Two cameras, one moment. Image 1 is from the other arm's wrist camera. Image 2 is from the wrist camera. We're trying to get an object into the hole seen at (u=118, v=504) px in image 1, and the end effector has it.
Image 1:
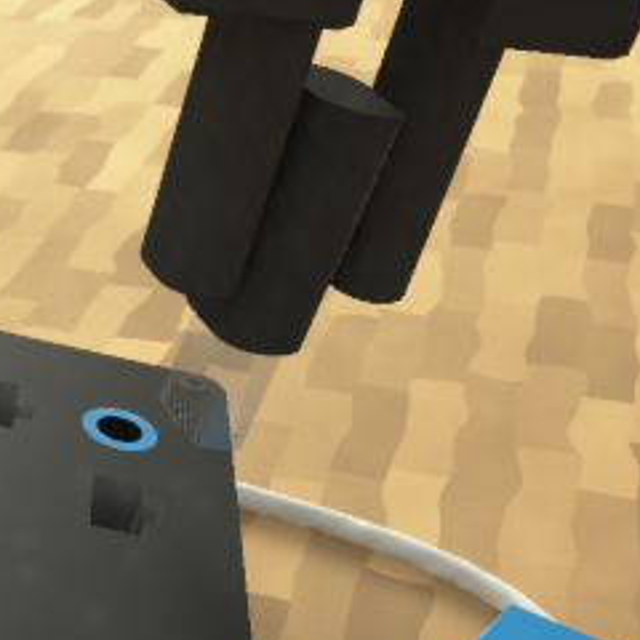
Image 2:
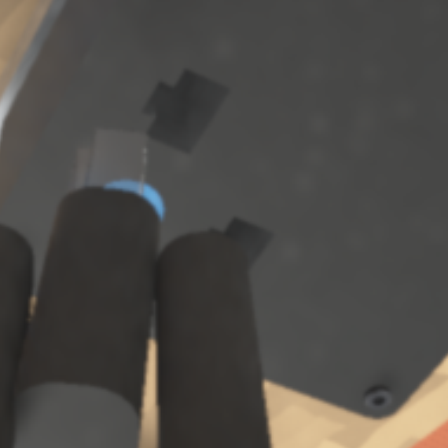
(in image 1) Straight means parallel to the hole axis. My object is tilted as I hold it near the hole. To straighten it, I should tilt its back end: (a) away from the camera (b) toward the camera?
b

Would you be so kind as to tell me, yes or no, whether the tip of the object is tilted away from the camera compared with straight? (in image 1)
No

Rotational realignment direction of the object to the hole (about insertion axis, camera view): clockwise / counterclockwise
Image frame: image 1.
clockwise

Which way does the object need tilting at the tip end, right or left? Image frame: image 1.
Right

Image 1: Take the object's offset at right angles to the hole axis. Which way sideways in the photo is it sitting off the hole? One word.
right

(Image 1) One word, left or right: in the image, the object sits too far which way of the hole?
right

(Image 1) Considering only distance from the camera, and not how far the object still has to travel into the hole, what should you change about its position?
Move it closer to the camera

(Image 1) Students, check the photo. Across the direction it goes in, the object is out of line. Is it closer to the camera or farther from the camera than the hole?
Farther

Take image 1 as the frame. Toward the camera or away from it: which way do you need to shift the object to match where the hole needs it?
Toward
